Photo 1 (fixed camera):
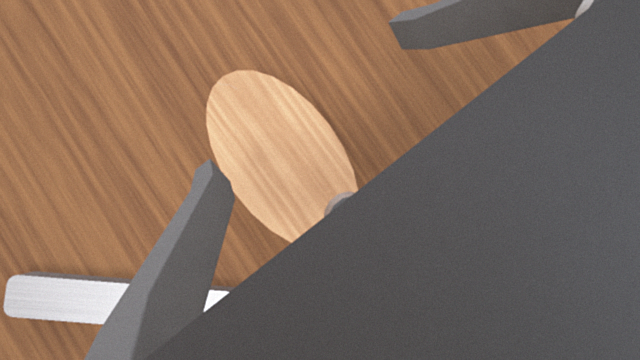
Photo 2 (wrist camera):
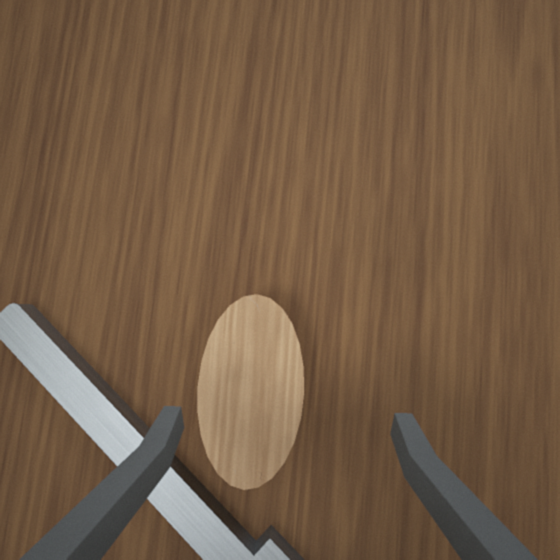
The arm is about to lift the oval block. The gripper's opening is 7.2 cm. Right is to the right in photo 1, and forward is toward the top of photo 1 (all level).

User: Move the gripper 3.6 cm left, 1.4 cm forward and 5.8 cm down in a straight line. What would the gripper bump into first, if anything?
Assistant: Nothing
